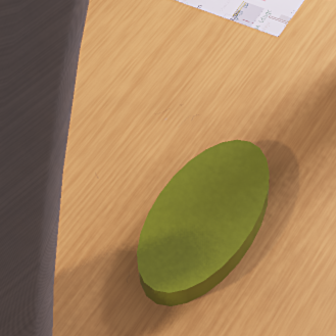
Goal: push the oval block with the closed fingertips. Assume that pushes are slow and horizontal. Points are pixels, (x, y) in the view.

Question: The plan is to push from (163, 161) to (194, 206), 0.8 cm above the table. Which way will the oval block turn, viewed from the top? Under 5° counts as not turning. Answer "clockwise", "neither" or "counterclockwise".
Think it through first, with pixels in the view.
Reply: In the view, it goes mostly down.
The center of mass is at (205, 218).
The push's line passes through the center of mass.
Pushing down, through the center of mass, slides it with almost no turn.
Answer: neither
